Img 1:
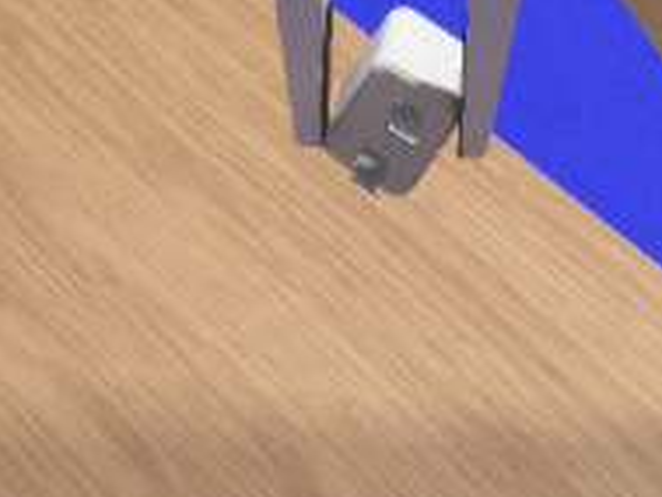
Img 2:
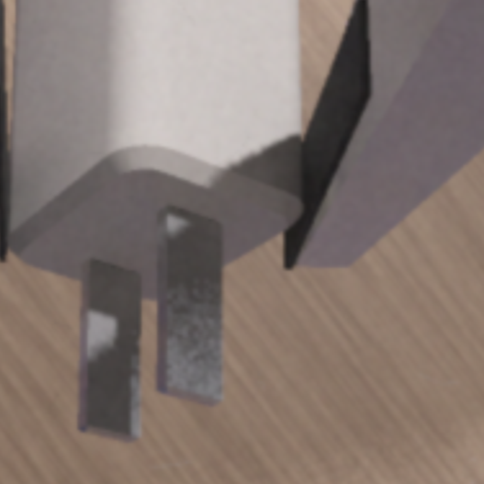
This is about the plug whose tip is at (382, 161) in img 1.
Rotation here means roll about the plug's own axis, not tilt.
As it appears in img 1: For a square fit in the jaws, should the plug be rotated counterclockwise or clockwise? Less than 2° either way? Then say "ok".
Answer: Counterclockwise
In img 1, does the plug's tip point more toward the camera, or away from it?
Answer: Toward
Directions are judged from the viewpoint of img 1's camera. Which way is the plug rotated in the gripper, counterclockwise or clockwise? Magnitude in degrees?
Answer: 31° clockwise
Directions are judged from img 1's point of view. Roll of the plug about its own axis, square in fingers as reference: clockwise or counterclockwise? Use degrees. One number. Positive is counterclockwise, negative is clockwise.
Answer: -31
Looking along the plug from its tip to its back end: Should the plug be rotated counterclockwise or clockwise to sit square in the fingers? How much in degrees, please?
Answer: 31° counterclockwise
